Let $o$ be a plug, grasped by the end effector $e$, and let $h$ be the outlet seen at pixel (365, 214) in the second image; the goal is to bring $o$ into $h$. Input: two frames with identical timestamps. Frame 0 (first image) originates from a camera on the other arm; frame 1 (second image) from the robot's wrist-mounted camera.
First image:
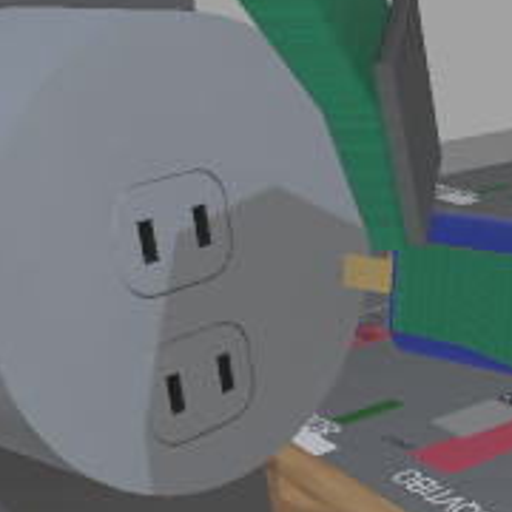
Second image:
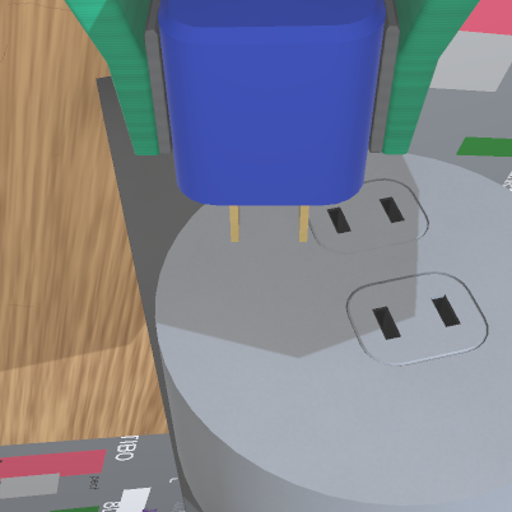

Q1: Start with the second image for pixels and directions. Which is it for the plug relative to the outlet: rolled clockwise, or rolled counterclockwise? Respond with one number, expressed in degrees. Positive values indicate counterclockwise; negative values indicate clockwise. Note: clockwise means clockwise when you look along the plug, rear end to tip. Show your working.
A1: Across its tip, its midline runs from [231, 230] to [306, 231]
Matched to the outlet, that would run from [232, 238] to [304, 224]
So it's rolled about 15° clockwise
Answer: -15
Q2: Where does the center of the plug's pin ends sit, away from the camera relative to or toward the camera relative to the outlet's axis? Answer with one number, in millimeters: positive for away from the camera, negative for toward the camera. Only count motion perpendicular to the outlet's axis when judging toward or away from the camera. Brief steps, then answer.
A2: The second image: tip at [269, 231], outlet at [365, 214]
The first image: tip at [367, 269], outlet at [201, 383]
Let g be the gap along the axis, d the offset away from the second image's camera, and s the offset to the right in the second image
s ≈ -19.6 mm
In the second image it looks -5.2 mm out along the axis: 0.71 g + 0.7 d + 0.05 s = -5.2
In the first image it looks -30.7 mm across the axis (down is positive): 0.98 d + 0.19 s = -30.7
Solving: g = 21.2 mm, d = -27.5 mm
Answer: -27.5
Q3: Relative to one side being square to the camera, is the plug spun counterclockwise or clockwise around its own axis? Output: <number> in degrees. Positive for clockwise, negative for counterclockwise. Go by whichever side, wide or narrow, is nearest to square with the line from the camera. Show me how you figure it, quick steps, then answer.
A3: Across its tip, its midline runs from [231, 230] to [306, 231]
Square to the camera, that would run from [231, 230] to [306, 231]
So it's rolled about 0°
Answer: 0
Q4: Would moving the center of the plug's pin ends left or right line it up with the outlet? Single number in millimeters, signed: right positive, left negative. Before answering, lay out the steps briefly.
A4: Tip at [269, 231], outlet at [365, 214]
Gap along the axis ≈ 21.4 mm
Pushed straight in, it lands at [268, 301]
Its miss has a component of 89.6 px left
Scale that way ≈ 4.58 px/mm
Offset = 89.6 / 4.58 = 19.6 mm
Answer: 19.6
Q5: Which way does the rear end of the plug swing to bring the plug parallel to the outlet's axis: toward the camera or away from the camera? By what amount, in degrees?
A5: 0°
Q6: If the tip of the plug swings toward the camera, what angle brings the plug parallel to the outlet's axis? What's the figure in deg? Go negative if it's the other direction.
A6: 0
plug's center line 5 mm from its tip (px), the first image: [386, 272]
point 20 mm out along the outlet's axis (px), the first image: [271, 402]
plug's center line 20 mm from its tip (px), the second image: [269, 150]
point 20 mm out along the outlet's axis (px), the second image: [374, 147]
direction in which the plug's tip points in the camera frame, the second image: [0.05, 0.65, 0.76]
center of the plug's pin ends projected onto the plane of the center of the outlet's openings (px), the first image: [291, 256]
